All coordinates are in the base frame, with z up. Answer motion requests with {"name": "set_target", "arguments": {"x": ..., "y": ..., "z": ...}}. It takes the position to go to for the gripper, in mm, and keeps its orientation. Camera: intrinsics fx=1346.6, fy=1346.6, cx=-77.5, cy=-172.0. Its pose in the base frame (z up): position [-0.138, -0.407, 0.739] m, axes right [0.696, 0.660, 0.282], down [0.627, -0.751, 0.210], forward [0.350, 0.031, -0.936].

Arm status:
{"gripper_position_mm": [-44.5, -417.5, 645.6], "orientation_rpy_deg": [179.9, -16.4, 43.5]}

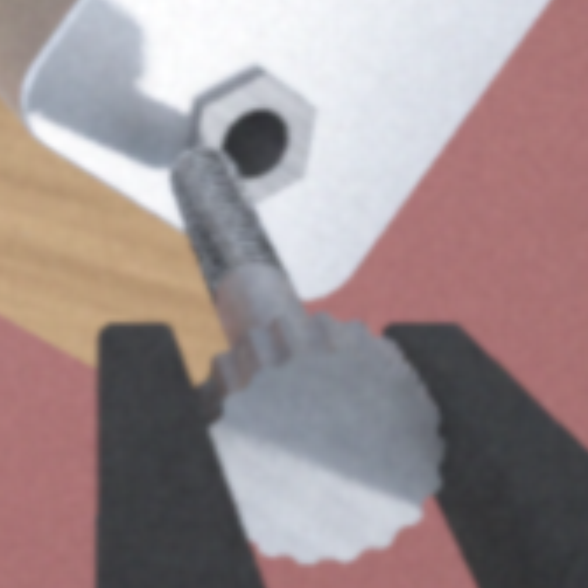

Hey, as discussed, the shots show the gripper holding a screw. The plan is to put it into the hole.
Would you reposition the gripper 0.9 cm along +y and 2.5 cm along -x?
{"name": "set_target", "arguments": {"x": -69.5, "y": -408.5, "z": 645.6}}
